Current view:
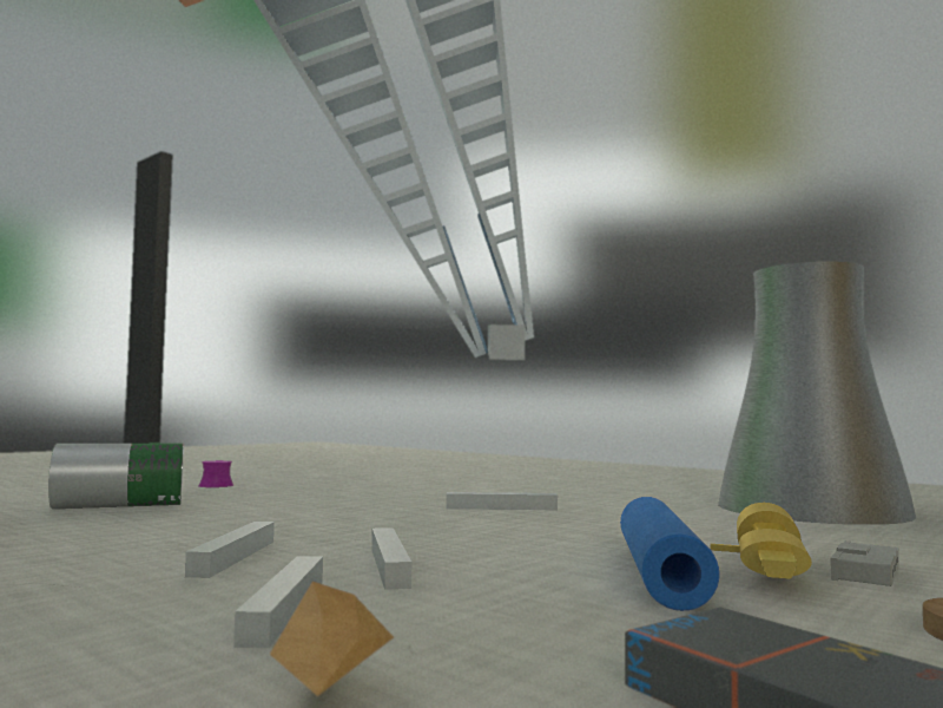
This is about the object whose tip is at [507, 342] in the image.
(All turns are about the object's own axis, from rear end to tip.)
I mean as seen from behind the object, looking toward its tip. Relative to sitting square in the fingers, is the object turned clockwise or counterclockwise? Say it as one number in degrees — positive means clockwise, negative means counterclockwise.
-20
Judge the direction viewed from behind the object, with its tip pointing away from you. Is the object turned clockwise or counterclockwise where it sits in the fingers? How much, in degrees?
20° counterclockwise
